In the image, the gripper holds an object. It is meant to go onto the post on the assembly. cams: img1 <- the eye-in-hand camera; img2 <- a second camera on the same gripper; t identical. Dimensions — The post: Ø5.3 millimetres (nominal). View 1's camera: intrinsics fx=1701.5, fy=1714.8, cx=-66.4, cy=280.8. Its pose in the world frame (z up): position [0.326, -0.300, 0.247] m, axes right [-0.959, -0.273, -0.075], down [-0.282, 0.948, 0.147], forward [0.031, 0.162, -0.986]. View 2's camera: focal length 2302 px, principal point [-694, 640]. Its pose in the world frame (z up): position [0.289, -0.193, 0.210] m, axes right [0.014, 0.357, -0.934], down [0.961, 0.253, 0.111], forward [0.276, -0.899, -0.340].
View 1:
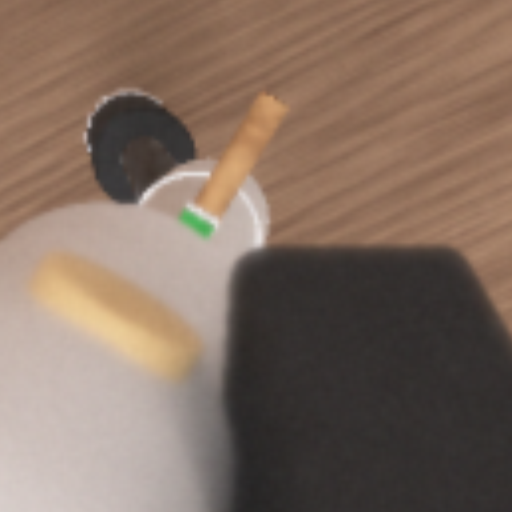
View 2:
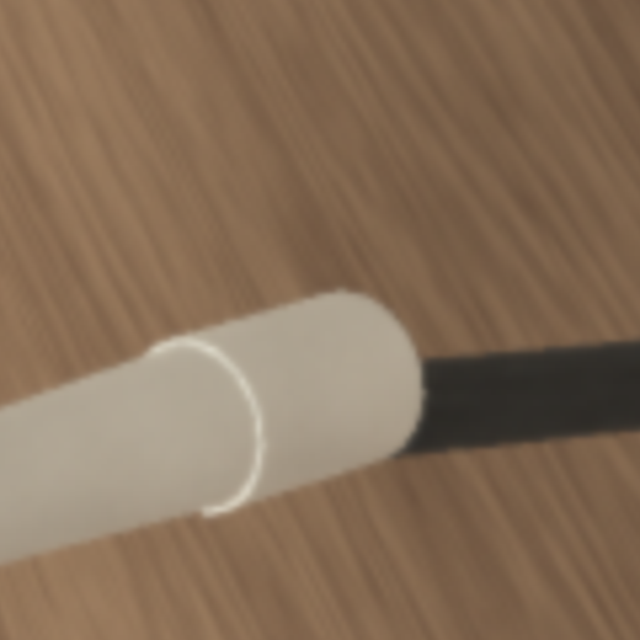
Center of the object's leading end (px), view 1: [207, 219]
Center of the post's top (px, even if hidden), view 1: [180, 218]
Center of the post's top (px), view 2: [387, 410]
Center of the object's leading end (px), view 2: [354, 376]
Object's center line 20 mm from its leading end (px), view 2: [64, 467]
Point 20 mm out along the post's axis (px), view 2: [88, 440]
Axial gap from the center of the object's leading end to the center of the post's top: 1.9 mm
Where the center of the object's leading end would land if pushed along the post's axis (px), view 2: [381, 373]
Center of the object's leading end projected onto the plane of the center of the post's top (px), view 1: [205, 216]
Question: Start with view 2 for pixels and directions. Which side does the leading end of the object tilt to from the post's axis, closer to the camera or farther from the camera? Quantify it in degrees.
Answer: Farther, 1 degree
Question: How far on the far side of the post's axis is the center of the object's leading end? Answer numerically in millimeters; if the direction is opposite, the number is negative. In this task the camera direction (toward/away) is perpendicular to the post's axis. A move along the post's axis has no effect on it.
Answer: 0.2
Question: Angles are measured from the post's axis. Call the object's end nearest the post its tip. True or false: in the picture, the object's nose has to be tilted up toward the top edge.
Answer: False
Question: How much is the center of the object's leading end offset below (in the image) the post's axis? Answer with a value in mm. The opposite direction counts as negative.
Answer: -2.0
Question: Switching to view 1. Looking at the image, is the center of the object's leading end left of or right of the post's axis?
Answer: Right
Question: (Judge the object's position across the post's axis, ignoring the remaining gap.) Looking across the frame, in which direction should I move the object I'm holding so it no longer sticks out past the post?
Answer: To the left.
